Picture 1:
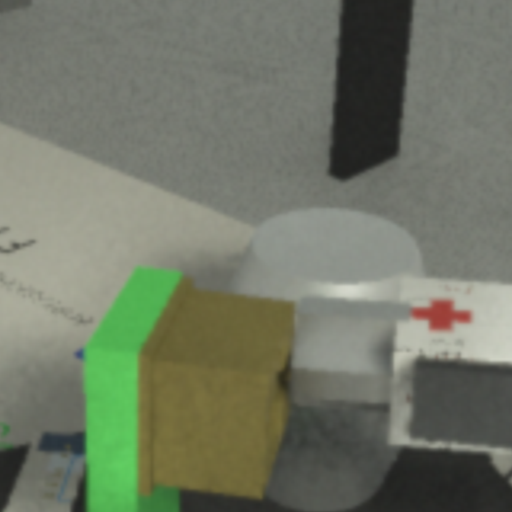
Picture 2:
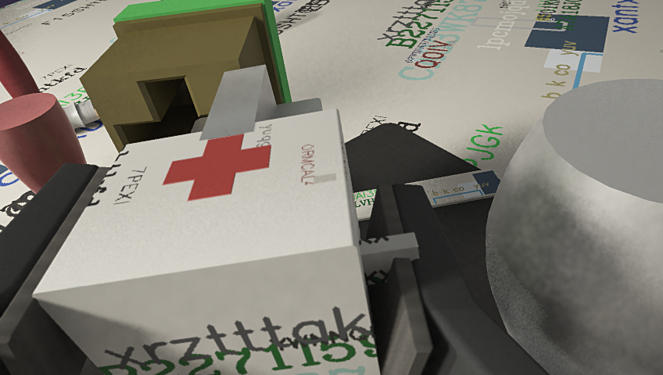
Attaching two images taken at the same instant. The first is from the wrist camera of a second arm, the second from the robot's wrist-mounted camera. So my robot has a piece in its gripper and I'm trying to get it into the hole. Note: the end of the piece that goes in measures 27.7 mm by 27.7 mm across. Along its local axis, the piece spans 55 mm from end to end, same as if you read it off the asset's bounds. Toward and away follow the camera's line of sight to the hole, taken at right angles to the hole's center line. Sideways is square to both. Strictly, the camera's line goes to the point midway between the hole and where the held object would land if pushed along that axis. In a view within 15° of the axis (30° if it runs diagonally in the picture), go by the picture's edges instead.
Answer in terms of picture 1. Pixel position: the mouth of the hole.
[279, 397]
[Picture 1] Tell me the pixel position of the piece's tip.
[297, 350]
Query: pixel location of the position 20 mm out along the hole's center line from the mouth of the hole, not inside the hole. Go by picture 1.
[362, 408]
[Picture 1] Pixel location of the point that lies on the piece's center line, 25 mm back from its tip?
[395, 357]
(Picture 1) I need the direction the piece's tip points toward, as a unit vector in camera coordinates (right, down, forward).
[-1.00, -0.07, 0.02]
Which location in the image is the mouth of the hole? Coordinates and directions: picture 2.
[185, 137]
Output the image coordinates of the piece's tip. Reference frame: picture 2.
[263, 124]
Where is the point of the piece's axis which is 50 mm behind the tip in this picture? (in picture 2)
[234, 308]
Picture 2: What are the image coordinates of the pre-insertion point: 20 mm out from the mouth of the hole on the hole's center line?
[159, 194]
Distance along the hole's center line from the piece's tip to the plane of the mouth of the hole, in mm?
0.9 mm
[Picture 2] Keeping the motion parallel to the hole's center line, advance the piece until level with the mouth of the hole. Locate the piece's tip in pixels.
[263, 121]
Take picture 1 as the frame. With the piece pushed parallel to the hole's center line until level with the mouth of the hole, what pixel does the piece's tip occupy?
[293, 350]
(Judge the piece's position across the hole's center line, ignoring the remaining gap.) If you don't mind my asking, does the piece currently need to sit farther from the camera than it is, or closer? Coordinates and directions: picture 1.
closer
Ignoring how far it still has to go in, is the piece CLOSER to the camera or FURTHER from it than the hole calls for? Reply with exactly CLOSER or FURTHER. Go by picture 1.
FURTHER
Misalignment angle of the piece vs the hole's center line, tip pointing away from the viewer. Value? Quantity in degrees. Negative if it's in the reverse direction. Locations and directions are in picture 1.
-1
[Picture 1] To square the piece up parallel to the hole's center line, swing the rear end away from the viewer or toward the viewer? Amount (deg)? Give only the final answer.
Toward, 1 degree
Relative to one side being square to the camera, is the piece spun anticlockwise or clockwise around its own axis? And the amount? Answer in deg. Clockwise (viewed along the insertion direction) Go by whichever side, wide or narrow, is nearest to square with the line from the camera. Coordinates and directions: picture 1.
Anticlockwise, 34 degrees
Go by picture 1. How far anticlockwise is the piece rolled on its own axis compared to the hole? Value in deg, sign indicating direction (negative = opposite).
+2
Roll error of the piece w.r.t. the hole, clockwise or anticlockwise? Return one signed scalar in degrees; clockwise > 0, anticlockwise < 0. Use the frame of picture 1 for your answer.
-2
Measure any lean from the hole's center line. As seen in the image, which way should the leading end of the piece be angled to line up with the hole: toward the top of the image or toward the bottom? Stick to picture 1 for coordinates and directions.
top
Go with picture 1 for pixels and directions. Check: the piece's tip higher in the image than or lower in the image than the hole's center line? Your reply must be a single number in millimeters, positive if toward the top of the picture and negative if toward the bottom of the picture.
+11.9
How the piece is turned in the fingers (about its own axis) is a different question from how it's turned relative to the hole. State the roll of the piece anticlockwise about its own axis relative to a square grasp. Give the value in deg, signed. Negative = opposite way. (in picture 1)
+16
